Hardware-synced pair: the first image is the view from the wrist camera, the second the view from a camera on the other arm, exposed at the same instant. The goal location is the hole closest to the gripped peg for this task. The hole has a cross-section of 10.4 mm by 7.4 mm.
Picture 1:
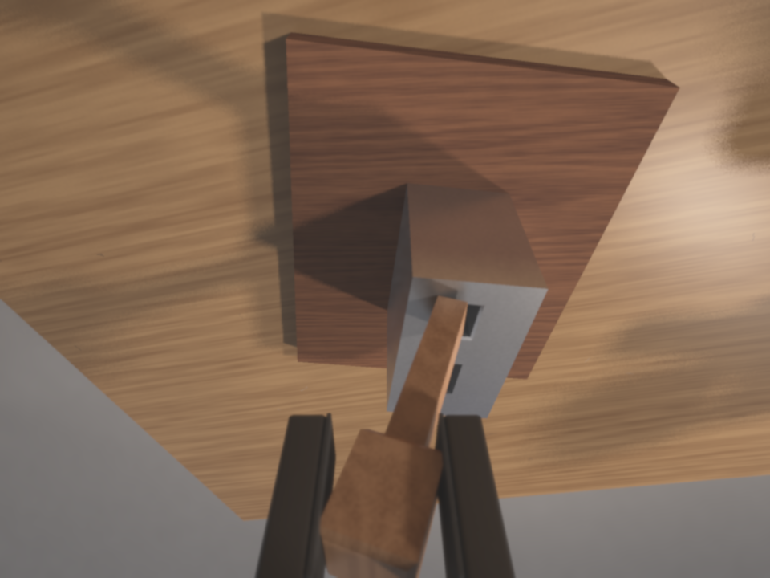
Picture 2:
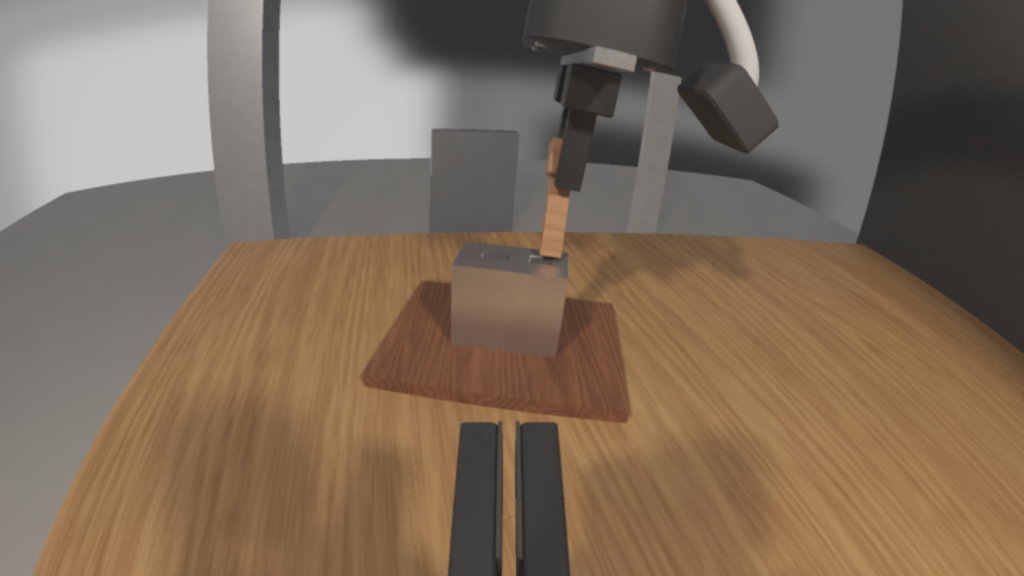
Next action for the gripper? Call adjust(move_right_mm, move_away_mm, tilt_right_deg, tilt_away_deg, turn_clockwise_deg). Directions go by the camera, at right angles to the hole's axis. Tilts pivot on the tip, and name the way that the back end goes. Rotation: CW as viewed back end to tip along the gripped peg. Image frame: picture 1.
adjust(1.7, 4.2, 17, 7, 6)
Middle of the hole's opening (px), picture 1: [459, 322]
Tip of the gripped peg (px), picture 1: [450, 314]
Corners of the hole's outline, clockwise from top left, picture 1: [448, 304], [481, 307], [470, 338], [439, 336]
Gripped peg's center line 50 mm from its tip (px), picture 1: [373, 545]
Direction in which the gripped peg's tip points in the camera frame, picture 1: [0.32, -0.58, 0.75]
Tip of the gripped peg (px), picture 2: [549, 256]
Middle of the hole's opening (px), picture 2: [541, 260]
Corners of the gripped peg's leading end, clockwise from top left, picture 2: [539, 254], [558, 256], [560, 258], [540, 255]
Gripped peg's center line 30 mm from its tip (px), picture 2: [558, 191]
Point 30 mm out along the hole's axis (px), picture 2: [548, 196]
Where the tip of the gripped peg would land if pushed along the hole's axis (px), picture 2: [549, 258]
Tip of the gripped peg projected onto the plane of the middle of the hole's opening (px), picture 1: [450, 310]

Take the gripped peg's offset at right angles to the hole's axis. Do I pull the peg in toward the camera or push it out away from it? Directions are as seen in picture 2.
Pull it in toward the camera, 2.9 mm.

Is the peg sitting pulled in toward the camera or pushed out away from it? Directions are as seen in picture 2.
Pushed out away from the camera, 2.9 mm.
